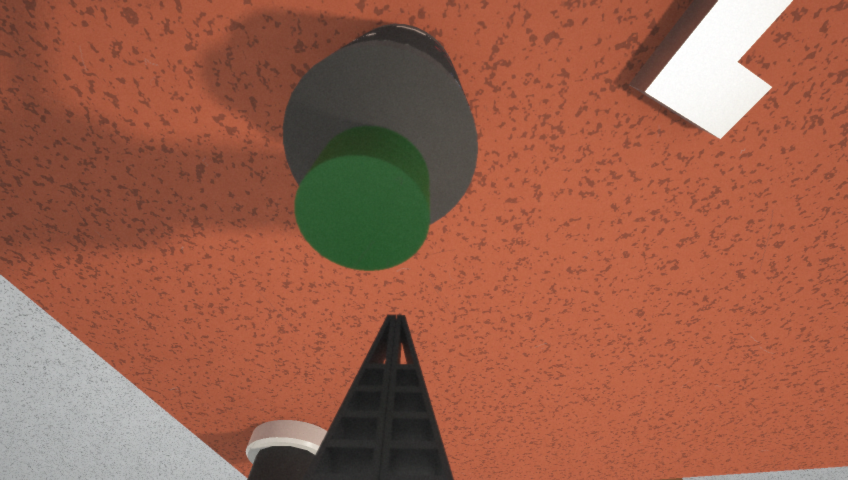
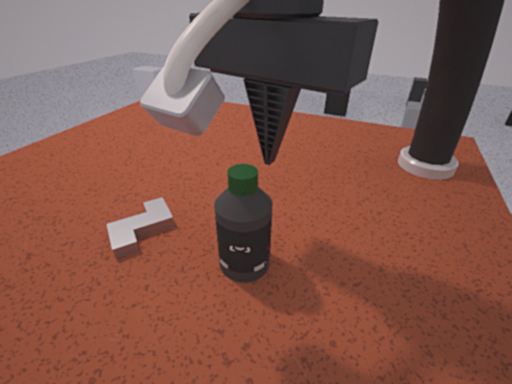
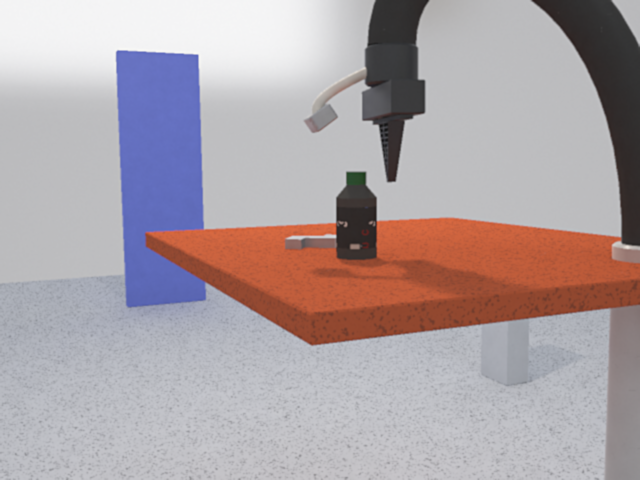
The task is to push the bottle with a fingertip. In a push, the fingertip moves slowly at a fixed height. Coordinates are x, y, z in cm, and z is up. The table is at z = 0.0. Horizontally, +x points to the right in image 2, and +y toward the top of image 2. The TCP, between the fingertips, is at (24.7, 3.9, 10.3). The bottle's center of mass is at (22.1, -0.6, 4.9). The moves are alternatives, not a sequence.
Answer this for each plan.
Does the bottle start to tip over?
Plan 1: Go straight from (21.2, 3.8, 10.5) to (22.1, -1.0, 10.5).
Yes.
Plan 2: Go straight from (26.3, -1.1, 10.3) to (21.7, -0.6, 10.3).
Yes.
